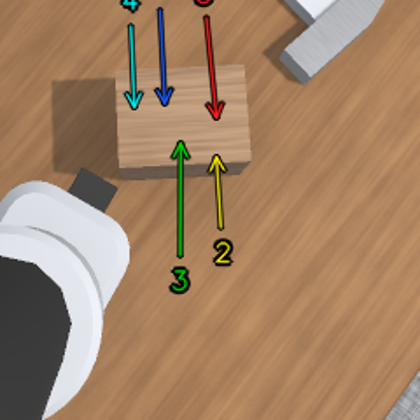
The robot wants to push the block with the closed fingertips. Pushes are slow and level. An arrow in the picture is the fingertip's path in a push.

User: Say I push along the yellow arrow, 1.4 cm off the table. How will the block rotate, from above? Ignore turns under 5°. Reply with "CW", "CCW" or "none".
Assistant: CCW
